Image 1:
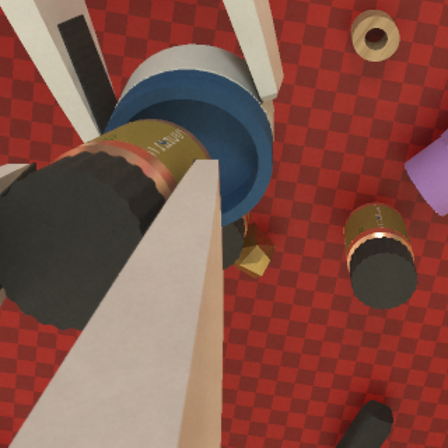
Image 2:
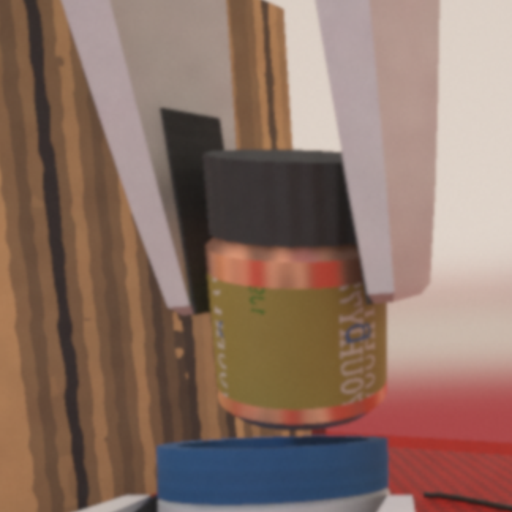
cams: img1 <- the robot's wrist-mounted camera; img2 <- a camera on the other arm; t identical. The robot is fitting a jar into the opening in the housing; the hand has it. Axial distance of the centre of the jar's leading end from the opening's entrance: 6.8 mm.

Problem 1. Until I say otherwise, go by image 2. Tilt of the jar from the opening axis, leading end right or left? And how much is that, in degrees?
right, 1°
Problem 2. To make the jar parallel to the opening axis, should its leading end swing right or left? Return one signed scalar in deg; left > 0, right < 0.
1
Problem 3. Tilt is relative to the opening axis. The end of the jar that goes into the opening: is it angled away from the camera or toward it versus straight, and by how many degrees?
Away from the camera, 21°
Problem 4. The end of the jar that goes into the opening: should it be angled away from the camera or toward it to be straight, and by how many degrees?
Toward the camera, 21°
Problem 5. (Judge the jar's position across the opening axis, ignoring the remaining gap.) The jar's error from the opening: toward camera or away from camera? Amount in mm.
Toward camera, 2.7 mm.
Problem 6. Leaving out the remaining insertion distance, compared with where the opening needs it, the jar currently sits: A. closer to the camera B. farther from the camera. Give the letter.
A
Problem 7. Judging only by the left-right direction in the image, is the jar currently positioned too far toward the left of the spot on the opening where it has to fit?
No
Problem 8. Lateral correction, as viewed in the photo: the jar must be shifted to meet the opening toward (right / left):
Left
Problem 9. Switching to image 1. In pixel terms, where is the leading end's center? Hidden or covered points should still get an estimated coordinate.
(157,181)
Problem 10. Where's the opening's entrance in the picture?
(186,162)
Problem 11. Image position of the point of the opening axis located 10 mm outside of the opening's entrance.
(180,187)
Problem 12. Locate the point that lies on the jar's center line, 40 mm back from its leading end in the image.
(70,246)
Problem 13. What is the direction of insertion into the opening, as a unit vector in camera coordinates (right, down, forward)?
[-0.03, -0.42, 0.90]
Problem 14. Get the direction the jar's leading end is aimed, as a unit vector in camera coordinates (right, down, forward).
[0.14, -0.11, 0.98]
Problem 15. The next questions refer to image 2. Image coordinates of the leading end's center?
(304,402)
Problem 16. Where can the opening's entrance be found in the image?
(276,441)
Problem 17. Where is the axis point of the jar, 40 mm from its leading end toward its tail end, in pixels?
(295,166)
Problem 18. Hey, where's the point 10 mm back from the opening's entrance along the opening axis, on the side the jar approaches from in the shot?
(275,385)
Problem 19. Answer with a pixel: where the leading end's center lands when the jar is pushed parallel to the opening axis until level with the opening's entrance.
(305,441)
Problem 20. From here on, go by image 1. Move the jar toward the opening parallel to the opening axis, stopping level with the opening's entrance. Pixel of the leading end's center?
(162,164)
